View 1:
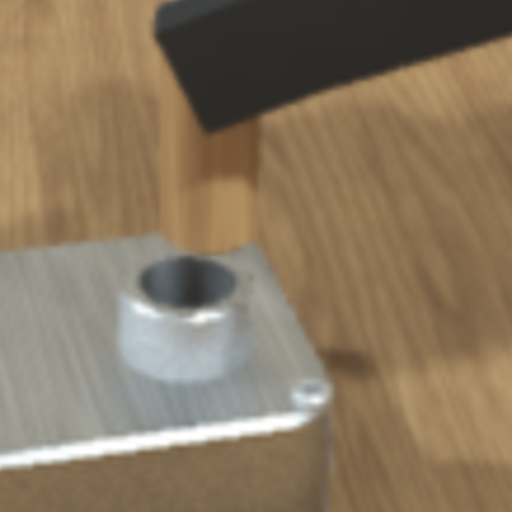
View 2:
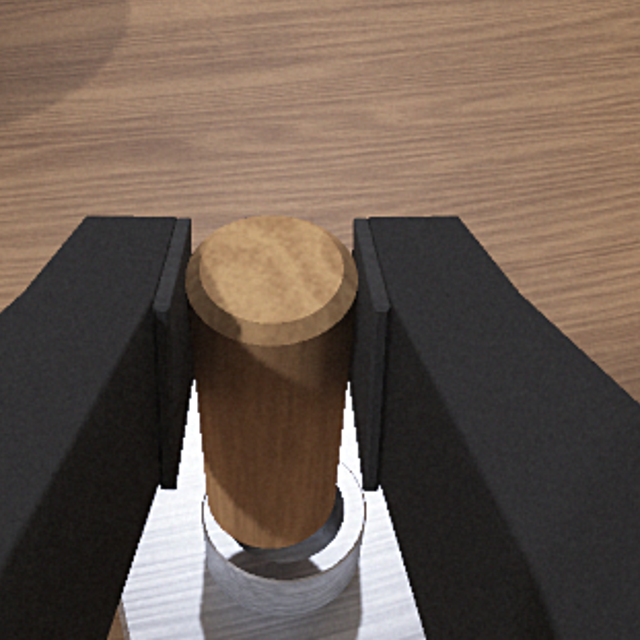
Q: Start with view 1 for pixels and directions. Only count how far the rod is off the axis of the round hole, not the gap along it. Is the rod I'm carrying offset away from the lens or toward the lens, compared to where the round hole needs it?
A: It's offset toward the lens.
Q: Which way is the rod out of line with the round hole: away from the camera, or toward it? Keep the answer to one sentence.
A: It is out of line toward the camera.
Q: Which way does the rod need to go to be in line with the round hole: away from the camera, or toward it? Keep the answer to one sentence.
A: It needs to go away from the camera.
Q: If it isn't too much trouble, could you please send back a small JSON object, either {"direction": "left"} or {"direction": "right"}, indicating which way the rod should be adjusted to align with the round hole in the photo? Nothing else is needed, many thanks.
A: {"direction": "left"}
